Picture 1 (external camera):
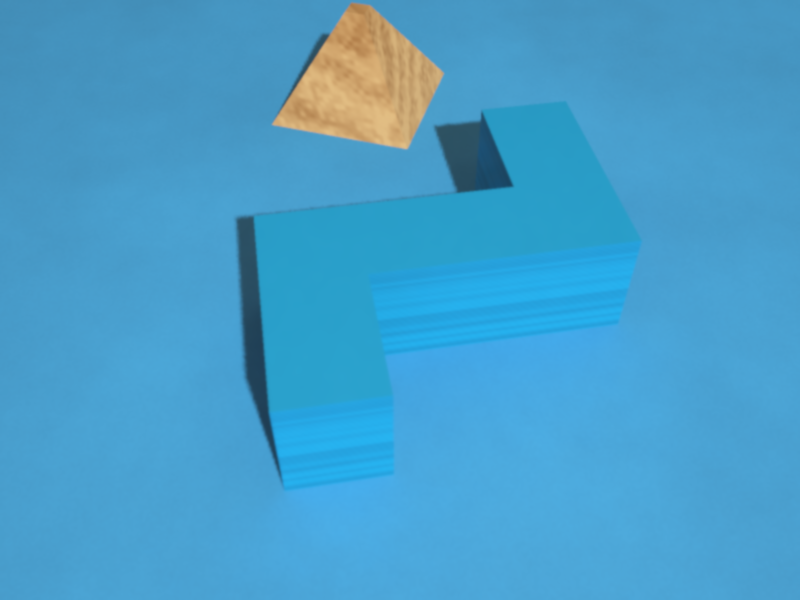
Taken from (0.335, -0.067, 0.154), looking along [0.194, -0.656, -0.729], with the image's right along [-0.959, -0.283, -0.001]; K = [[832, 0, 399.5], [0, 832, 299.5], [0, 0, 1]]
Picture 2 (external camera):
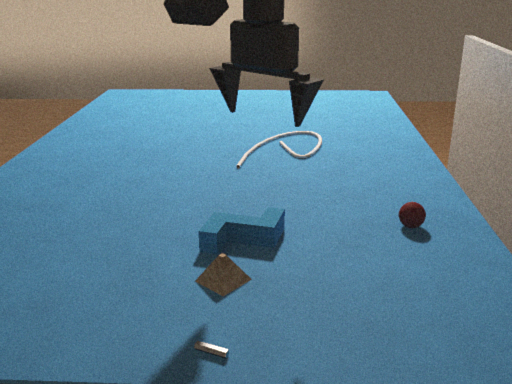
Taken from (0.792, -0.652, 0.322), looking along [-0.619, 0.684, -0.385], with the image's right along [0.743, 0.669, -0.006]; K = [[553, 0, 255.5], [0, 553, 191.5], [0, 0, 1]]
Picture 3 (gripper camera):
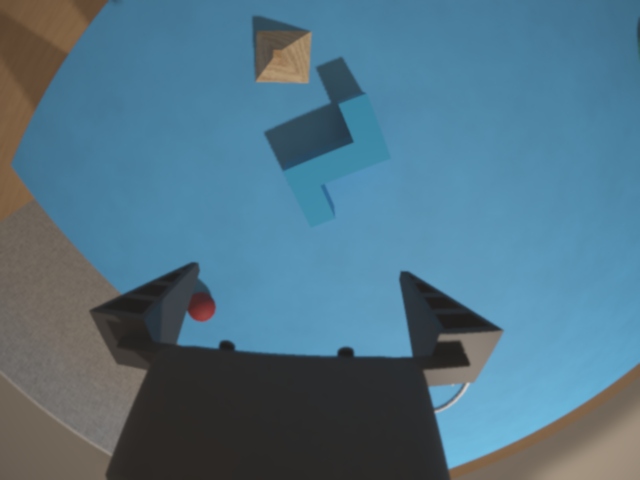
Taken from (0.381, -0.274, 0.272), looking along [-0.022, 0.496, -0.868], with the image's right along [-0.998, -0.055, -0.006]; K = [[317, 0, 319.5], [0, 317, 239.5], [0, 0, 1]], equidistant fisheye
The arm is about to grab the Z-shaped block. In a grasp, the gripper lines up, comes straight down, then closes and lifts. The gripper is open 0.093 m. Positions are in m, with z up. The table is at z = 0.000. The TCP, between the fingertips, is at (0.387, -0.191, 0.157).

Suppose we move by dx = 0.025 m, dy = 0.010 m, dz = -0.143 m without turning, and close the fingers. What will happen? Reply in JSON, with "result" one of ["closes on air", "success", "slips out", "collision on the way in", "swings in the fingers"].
{"result": "success"}

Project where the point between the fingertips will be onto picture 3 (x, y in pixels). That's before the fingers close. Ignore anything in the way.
(280, 182)

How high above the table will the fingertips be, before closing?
0.014 m
